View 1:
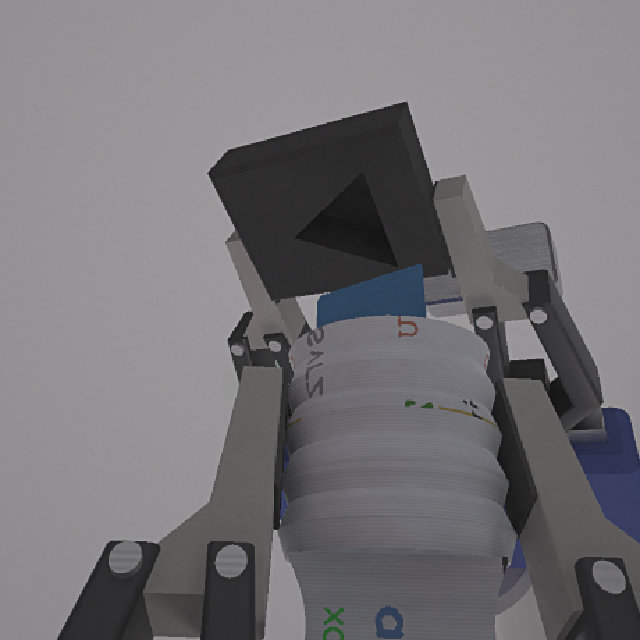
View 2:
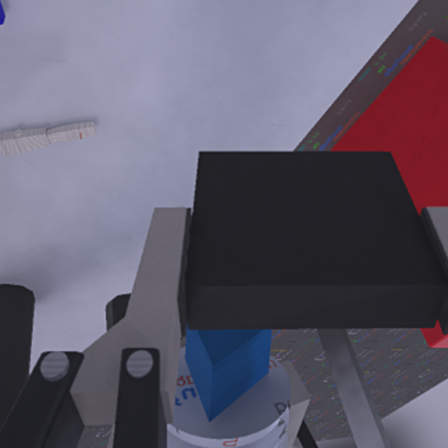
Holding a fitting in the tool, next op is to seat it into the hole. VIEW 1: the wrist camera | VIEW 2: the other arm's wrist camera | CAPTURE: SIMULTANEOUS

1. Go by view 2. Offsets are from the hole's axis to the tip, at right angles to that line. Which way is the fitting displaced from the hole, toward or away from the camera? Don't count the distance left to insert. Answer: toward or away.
toward
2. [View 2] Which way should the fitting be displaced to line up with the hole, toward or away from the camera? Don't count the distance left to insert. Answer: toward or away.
away
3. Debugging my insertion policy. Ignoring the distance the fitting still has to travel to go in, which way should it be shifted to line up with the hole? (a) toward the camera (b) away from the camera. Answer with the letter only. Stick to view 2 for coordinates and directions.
b
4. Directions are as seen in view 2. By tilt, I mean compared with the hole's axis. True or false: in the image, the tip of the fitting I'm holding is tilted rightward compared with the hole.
True
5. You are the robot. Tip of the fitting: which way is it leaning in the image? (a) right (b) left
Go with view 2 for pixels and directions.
a
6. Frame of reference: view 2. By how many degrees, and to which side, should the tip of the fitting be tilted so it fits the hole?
2° to the left
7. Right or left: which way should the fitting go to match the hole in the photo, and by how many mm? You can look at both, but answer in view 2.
Right, 13.7 mm
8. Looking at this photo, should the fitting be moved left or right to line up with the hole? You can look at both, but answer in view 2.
It should be moved right.
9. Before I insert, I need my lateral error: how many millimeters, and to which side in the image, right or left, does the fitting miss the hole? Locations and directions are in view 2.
13.7 mm, left
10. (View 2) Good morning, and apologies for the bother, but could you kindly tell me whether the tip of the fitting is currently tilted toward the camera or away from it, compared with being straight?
Away
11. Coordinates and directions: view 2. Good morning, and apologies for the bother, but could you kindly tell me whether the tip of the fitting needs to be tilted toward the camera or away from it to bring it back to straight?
Toward
